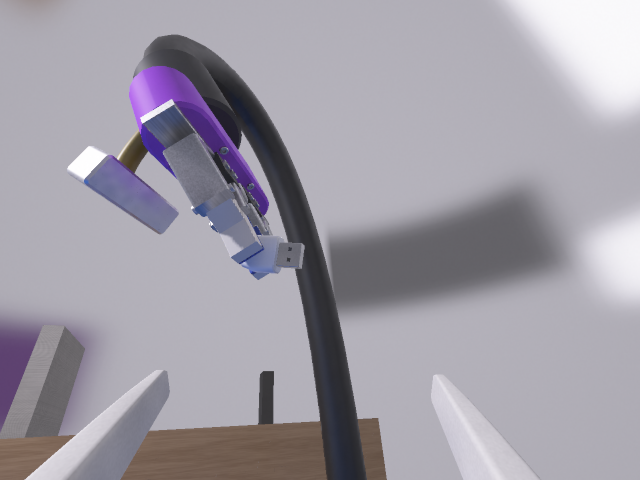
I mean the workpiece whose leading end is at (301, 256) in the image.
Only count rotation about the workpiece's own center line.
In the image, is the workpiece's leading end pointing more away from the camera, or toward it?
toward
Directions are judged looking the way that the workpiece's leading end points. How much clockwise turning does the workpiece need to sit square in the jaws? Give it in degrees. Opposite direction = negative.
-11
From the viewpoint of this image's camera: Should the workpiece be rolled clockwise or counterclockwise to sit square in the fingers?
clockwise
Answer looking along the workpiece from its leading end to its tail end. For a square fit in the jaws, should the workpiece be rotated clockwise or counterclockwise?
clockwise
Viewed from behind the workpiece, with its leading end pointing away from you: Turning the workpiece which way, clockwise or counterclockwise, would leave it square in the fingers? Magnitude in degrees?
11 degrees counterclockwise
